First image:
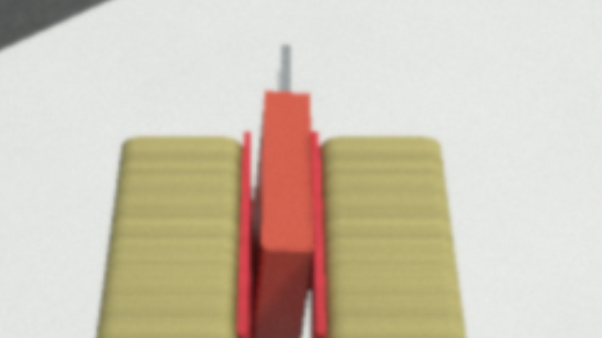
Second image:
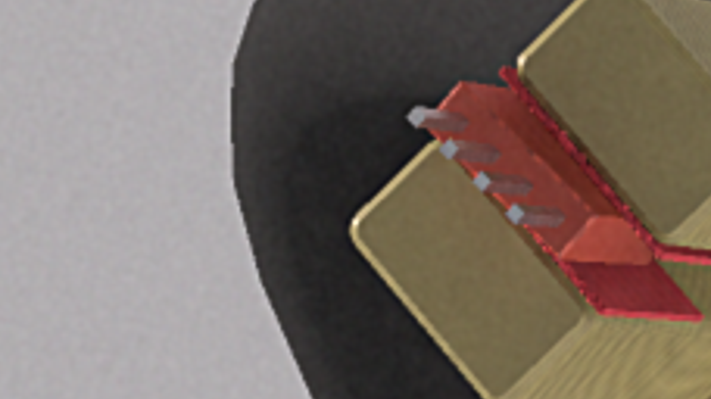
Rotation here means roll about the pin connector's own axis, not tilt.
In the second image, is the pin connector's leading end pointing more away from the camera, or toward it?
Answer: Toward

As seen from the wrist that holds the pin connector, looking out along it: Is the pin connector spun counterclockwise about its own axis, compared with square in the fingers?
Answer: No

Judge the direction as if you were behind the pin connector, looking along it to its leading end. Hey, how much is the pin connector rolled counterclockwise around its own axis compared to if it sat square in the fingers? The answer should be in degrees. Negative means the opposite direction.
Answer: -5
